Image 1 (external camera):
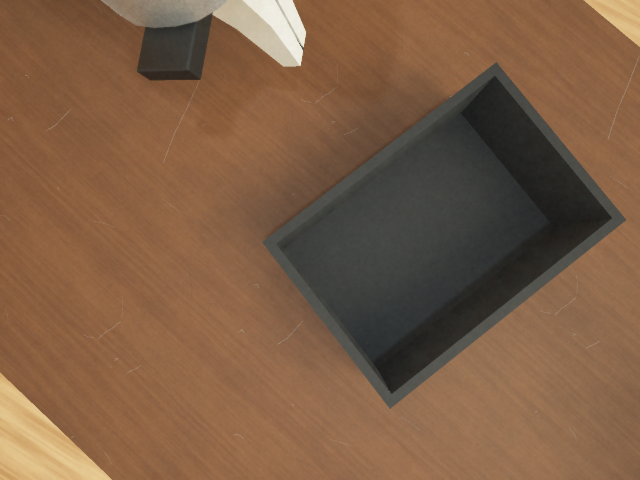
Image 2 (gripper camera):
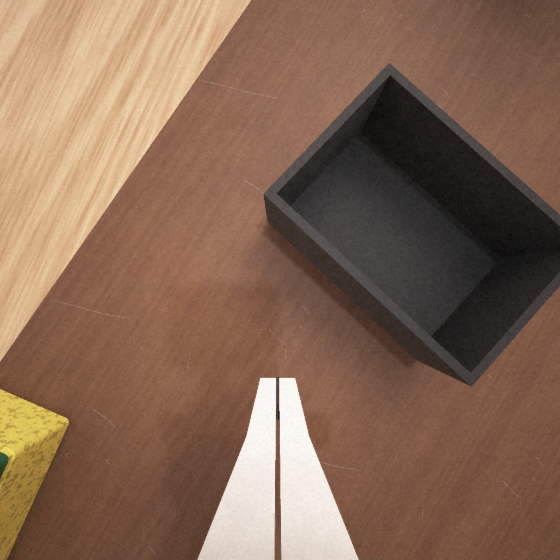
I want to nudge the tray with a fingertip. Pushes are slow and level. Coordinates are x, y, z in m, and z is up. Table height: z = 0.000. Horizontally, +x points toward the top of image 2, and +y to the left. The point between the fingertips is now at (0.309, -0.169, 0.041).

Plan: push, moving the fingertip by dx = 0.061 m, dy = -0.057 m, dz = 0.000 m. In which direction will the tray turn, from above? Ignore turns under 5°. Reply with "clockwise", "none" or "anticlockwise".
none

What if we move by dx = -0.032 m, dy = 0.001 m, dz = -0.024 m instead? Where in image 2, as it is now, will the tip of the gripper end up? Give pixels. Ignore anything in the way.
(275, 431)

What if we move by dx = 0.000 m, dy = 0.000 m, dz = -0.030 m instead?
(277, 365)
